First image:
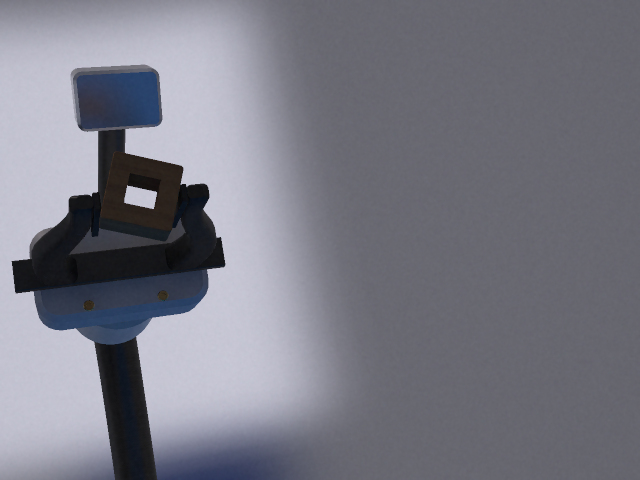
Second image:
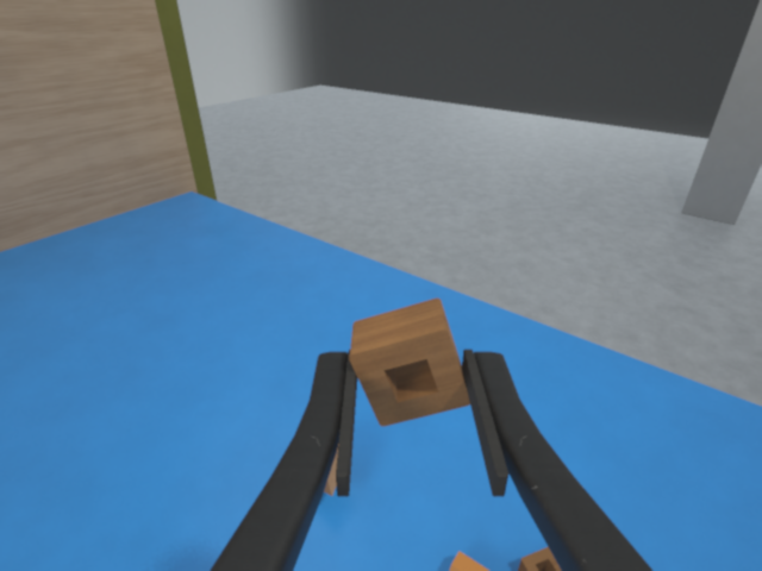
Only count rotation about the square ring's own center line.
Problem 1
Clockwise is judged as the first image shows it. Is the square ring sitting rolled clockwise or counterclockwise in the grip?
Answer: Clockwise
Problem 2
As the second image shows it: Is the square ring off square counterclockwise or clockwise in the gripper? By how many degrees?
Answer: 19° counterclockwise
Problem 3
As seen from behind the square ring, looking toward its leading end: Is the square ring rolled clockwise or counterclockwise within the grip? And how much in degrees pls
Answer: 19° counterclockwise
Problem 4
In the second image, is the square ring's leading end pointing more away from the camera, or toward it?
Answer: Away
